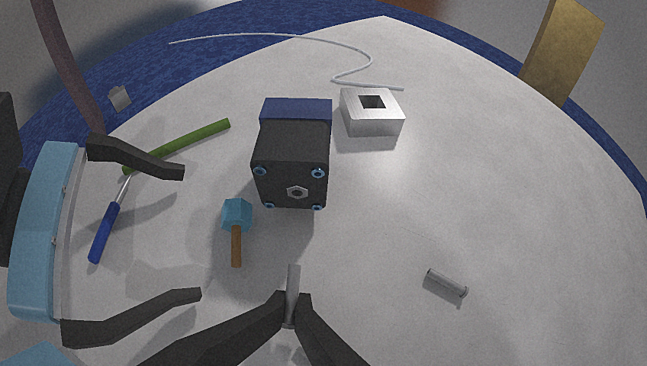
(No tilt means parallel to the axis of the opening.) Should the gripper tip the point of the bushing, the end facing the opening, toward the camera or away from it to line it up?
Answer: Away from it
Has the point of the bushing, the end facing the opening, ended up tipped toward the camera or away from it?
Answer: Toward the camera
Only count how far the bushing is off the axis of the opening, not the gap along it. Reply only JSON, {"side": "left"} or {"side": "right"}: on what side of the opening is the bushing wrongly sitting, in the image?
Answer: {"side": "right"}
